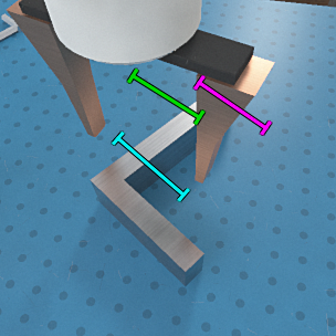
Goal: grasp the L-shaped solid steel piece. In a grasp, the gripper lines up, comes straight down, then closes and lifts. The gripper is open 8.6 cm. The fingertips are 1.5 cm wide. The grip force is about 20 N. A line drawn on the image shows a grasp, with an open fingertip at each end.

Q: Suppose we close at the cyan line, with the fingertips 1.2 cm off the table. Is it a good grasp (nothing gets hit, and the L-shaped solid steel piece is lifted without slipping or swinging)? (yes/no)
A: yes
